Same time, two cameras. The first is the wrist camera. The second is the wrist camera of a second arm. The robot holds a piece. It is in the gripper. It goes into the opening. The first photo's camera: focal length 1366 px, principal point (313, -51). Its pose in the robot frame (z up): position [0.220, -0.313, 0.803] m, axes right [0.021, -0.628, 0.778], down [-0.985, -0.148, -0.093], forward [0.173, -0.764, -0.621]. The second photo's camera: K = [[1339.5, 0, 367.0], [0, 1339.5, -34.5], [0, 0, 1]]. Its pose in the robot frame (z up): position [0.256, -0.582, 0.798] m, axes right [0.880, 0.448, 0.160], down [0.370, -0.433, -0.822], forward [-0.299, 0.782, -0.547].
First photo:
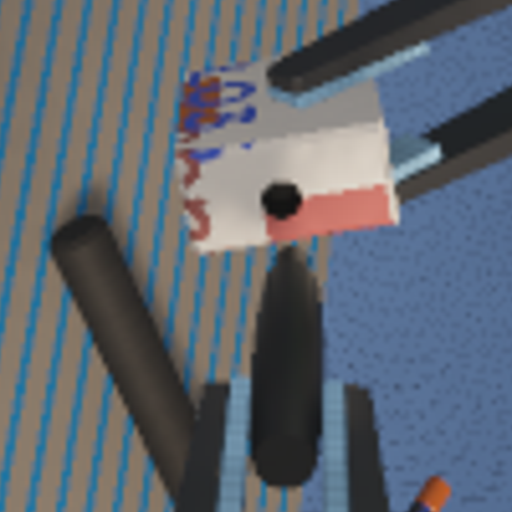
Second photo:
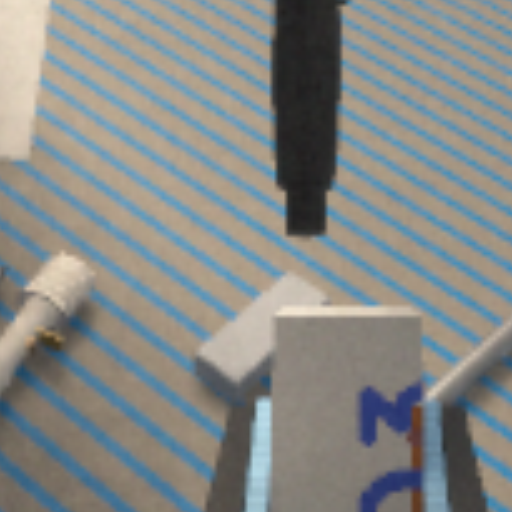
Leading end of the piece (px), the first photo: (291, 260)
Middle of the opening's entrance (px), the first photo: (281, 200)
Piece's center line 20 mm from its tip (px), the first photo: (289, 341)
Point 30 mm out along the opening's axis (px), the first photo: (287, 307)
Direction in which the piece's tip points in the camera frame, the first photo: [0.00, -0.30, 0.95]
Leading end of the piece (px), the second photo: (305, 233)
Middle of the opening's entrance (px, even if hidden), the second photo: (339, 316)
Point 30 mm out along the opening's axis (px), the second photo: (342, 84)
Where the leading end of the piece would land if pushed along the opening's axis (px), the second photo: (303, 316)
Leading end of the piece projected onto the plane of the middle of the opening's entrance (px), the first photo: (289, 226)

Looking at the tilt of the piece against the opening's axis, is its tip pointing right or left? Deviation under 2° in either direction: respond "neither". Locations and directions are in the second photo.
neither

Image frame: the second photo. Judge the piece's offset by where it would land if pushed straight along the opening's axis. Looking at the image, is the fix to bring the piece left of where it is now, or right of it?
The fix is to bring it right.

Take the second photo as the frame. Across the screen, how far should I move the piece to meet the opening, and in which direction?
4 mm to the right

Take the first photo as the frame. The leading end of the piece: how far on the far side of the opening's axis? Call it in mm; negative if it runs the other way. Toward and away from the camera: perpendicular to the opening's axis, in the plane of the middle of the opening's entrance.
4

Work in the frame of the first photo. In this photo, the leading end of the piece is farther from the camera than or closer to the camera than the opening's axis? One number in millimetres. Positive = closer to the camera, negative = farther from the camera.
-4
